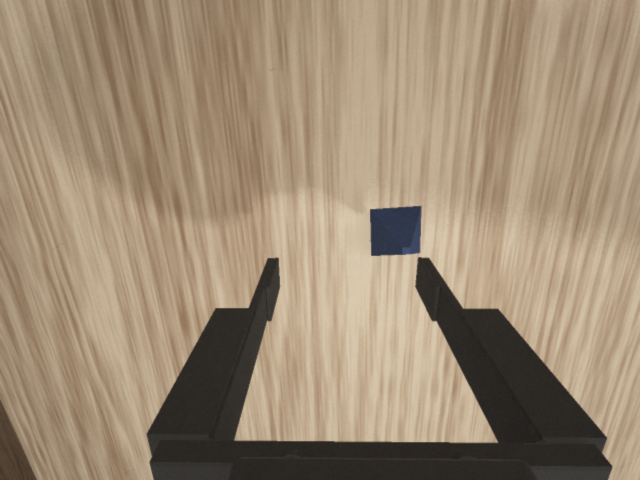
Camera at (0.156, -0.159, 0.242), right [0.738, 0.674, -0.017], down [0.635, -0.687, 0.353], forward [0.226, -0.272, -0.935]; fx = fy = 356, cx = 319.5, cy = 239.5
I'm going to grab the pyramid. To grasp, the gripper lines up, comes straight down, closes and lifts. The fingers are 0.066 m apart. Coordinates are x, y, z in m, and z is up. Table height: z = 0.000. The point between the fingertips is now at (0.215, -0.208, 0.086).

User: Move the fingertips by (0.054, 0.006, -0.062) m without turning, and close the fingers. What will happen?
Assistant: The fingers miss it, and close on air.
